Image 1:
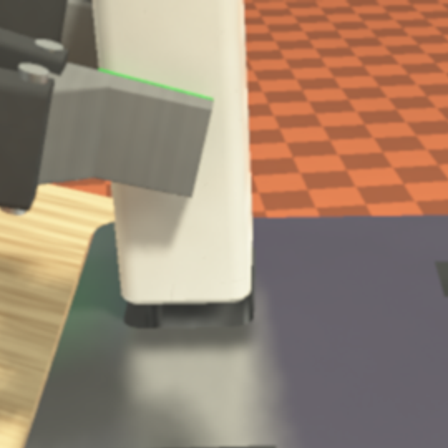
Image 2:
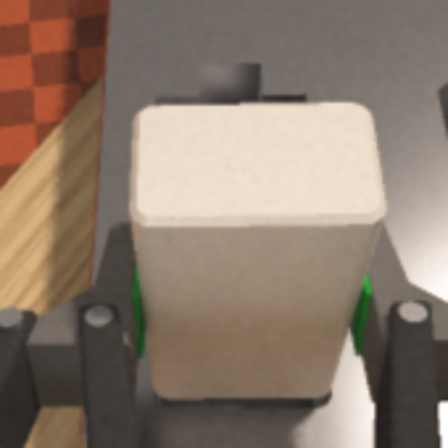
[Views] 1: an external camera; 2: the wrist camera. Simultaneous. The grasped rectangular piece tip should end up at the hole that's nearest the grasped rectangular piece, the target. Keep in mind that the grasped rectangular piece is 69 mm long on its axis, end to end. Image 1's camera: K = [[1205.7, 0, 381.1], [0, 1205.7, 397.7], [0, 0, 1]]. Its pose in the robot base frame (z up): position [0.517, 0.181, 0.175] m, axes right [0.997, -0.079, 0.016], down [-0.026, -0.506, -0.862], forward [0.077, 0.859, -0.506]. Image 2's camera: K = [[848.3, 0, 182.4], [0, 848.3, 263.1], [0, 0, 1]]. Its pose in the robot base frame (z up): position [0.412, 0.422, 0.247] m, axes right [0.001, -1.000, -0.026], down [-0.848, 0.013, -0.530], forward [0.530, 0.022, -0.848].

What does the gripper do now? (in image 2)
It's lined up and straight, so slide it straight in.
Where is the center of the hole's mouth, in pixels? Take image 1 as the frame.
(193, 283)
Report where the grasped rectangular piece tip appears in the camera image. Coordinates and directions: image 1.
(191, 263)
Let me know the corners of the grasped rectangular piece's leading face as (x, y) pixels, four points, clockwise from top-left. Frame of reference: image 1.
(144, 229), (247, 227), (243, 301), (127, 303)
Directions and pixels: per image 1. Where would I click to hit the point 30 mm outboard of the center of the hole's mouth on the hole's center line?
(183, 144)
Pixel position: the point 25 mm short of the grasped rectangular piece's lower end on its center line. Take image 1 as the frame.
(183, 146)
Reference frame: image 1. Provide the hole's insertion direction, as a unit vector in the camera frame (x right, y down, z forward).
[-0.02, 0.86, 0.51]
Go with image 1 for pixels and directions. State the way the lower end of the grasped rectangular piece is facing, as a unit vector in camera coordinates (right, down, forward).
[-0.02, 0.86, 0.51]
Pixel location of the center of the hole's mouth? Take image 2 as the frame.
(241, 357)
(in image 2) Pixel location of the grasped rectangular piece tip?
(240, 349)
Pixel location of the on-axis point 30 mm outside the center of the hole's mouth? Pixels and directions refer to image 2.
(246, 293)
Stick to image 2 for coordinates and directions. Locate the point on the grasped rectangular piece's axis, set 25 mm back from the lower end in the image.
(244, 295)
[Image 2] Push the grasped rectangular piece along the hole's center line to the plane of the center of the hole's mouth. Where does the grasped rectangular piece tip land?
(240, 358)
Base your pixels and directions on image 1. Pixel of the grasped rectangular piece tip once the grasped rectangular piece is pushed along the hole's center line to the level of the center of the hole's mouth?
(192, 282)
